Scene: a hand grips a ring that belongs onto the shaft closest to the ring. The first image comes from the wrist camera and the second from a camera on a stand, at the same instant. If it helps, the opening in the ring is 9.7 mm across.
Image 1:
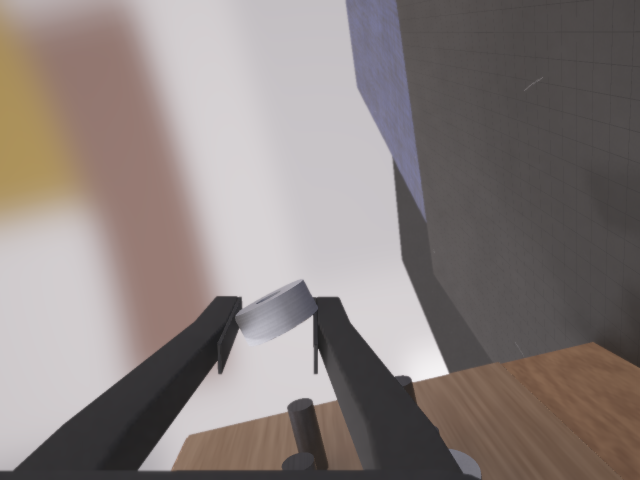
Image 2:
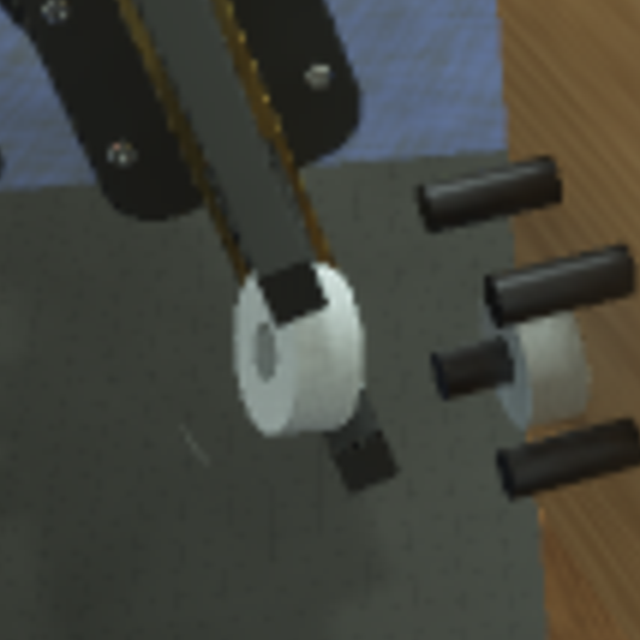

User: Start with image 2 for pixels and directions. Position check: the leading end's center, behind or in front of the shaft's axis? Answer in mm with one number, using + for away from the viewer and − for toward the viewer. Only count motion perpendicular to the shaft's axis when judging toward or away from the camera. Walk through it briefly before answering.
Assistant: Image 2: leading end at (330, 347), shaft at (492, 301)
Image 1: leading end at (283, 326), shaft at (299, 404)
Let g be the gap along the axis, d the offset away from image 2's camera, and s the offset downward in image 2
s ≈ 1.1 mm
In image 2 it looks 27.4 mm out along the axis: 0.97 g + 0.26 d = 27.4
In image 1 it looks 25.6 mm out along the axis: 0.91 g - 0.37 d + 0.18 s = 25.6
Solving: g = 28.1 mm, d = 0.5 mm
=> 0.5
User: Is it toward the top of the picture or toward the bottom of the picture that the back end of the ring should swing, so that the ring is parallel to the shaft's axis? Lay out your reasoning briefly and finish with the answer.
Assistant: Leading end at (330, 347)
10 mm back along its center line: (272, 351)
If it were straight, that would be at (270, 362)
The difference has a component of 9.9 px toward the top of the picture
At about 6.22 px/mm, that's 9.9 / 6.22 = 1.6 mm
Its back end leans asin(1.6 / 10) = 9° that way, so its leading end points toward the bottom of the picture
=> down
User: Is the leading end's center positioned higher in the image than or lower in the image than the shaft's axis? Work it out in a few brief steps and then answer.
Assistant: Leading end at (330, 347), shaft at (492, 301)
Gap along the axis ≈ 28.2 mm
Pushed straight on, it lands at (493, 308)
Its miss has a component of 6.4 px toward the bottom of the picture
Scale that way ≈ 6.04 px/mm
Offset = 6.4 / 6.04 = 1.1 mm
=> lower
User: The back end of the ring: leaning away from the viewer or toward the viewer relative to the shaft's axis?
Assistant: toward
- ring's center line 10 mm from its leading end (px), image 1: (270, 300)
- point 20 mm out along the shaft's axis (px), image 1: (286, 350)
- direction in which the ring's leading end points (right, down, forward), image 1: [0.46, 0.89, 0.03]
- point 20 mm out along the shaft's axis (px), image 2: (377, 329)
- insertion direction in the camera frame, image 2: [0.92, -0.23, 0.32]
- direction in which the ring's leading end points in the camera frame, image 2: [0.86, -0.06, 0.51]
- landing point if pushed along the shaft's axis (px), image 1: (303, 403)
